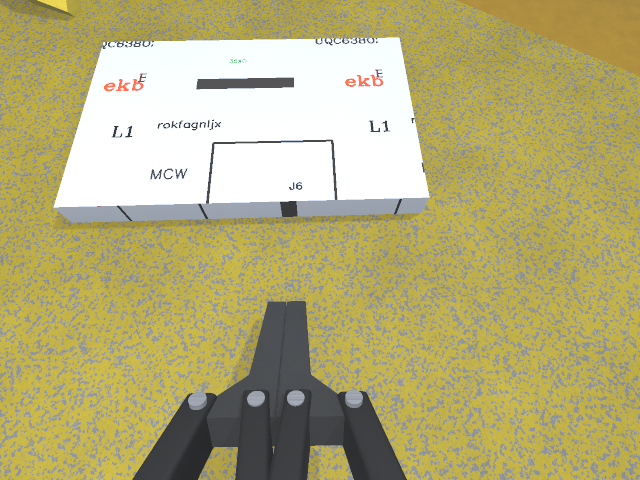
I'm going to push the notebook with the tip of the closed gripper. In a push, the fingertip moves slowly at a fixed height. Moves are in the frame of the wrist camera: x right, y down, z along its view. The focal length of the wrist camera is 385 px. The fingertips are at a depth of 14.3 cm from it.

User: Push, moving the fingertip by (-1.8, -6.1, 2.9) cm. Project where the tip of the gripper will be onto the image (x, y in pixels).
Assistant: (253, 165)

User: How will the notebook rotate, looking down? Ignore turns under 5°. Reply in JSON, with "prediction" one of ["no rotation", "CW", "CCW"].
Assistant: {"prediction": "no rotation"}

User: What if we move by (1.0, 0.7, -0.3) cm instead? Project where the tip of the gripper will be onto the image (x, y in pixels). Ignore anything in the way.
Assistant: (315, 333)

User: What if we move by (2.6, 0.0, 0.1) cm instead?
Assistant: (358, 313)

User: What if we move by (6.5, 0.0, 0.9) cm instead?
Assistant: (453, 309)
